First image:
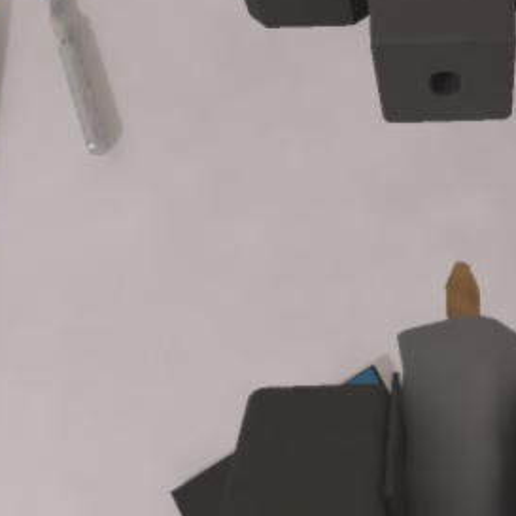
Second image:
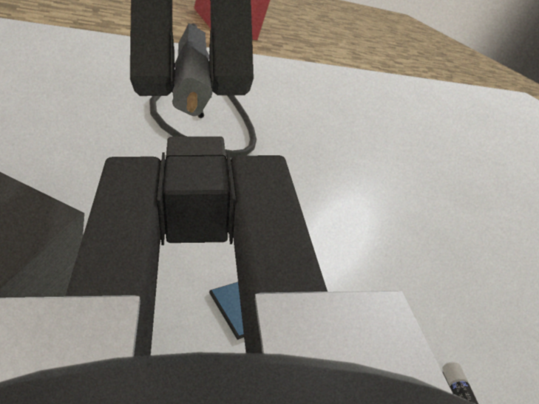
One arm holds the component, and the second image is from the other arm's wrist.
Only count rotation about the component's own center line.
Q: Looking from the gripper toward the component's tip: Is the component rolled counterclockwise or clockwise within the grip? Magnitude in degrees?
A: 28.7° counterclockwise
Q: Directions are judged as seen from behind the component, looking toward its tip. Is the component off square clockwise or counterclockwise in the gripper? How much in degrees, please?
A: 28.7° counterclockwise
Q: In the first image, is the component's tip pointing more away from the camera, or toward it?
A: away
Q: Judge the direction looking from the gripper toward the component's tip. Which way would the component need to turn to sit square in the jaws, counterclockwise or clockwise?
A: clockwise
